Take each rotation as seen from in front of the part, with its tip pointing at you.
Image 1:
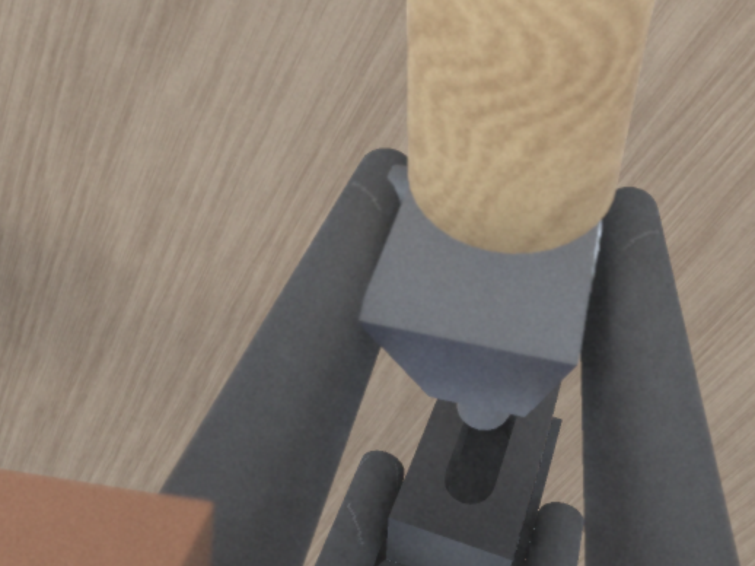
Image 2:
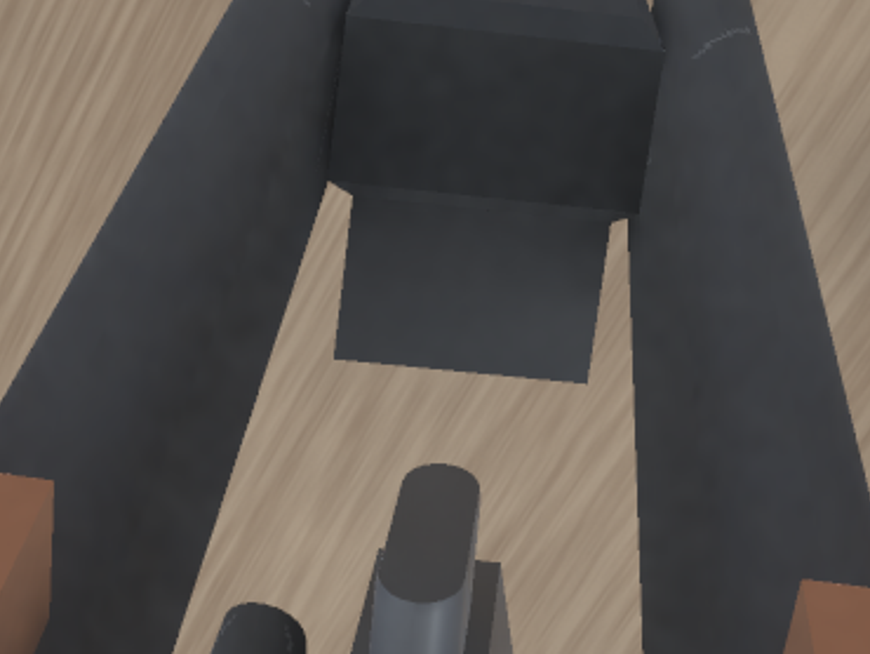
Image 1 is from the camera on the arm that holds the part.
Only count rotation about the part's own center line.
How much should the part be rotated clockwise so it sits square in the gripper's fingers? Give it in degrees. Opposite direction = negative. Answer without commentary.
4.5
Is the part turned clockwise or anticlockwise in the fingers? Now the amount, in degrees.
Anticlockwise, 4.5°
